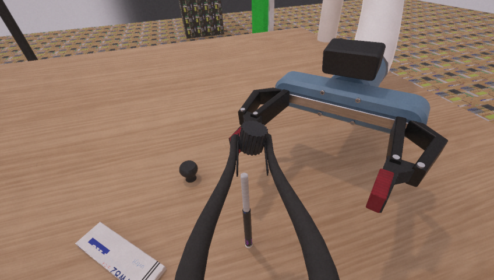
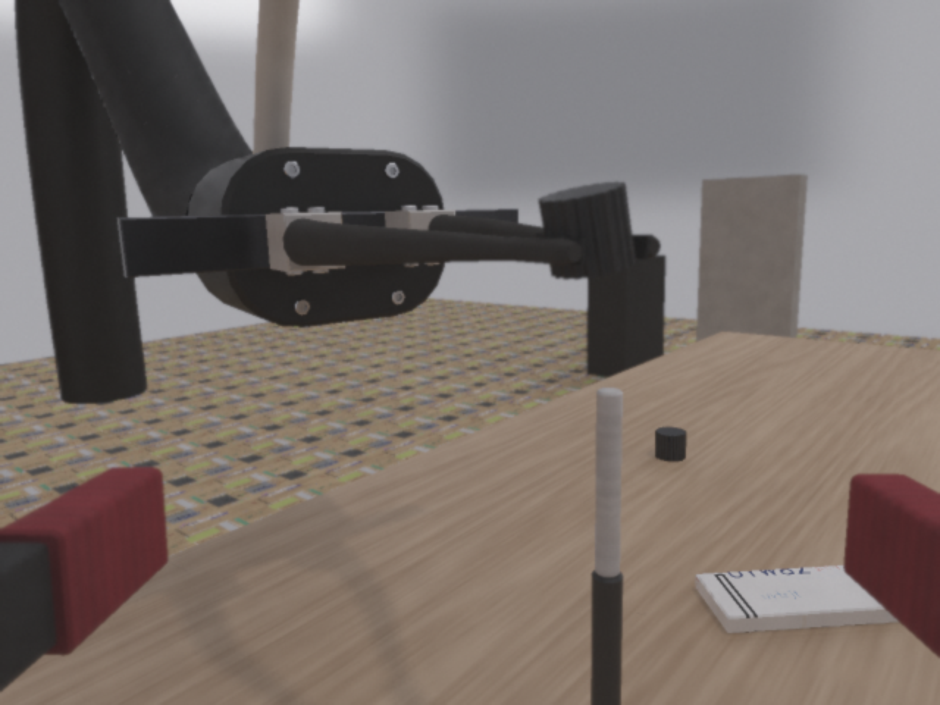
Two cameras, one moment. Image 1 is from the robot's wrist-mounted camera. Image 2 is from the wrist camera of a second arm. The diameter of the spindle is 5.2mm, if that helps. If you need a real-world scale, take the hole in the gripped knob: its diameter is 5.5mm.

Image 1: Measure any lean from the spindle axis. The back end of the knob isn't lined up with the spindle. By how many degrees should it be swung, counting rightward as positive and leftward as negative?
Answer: -12.6°
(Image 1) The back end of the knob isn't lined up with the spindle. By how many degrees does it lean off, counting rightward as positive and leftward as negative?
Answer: +12.6°
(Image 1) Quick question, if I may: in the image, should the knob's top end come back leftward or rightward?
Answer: It should come back 12.6° leftward.
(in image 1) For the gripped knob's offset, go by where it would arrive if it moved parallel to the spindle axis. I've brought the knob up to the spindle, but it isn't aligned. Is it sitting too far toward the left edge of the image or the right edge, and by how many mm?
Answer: The right edge, 4.9 mm
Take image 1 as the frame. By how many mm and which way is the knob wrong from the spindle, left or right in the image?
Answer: 4.9 mm right
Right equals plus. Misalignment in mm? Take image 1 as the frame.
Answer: 4.9 mm
